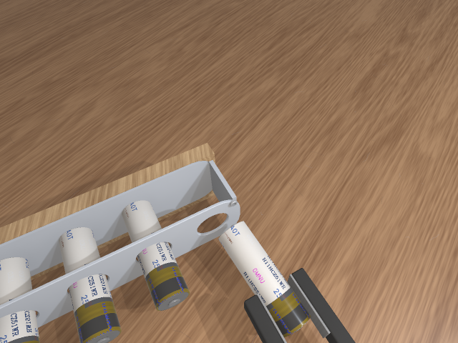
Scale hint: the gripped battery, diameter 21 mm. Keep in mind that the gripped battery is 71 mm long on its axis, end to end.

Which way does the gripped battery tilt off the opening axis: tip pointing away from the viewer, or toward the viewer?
toward
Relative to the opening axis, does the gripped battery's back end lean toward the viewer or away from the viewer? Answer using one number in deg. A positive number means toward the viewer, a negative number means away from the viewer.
-12
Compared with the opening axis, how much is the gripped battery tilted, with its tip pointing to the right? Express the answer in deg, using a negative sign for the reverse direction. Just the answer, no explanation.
-4
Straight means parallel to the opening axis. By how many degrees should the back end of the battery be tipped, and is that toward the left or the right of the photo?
4°, toward the left.
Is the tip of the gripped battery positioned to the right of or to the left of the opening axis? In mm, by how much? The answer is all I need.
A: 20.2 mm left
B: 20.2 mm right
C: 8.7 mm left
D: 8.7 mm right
D
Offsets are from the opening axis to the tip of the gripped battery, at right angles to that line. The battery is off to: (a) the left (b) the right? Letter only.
b
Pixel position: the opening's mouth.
x=213, y=224
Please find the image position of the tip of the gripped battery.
x=231, y=230
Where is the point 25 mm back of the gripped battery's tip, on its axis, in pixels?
x=252, y=261
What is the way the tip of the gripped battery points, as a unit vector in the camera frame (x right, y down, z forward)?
[-0.56, -0.76, 0.33]
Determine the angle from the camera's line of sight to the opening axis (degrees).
65
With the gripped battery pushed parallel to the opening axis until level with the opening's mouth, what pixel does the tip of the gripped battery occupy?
x=224, y=218
